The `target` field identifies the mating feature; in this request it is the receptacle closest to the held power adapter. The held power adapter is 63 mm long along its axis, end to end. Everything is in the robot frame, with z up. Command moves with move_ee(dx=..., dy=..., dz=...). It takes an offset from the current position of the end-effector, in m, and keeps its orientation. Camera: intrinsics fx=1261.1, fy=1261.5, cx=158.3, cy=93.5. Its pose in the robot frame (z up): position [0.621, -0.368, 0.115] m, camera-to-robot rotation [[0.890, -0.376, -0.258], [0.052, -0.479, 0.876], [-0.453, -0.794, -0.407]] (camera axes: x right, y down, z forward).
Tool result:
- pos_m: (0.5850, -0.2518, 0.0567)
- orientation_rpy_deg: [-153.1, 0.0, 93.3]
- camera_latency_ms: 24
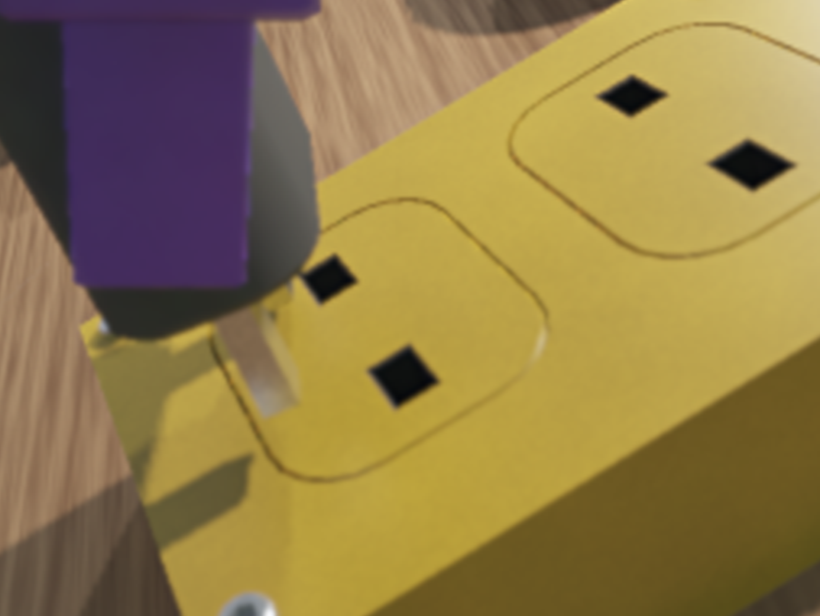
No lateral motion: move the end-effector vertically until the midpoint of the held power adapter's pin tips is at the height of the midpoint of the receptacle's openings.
move_ee(dx=0.0000, dy=0.0000, dz=-0.0037)
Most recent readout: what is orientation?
[-153.1, 0.0, 93.3]
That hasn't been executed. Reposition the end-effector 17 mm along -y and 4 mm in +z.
move_ee(dx=0.0000, dy=-0.0170, dz=0.0040)
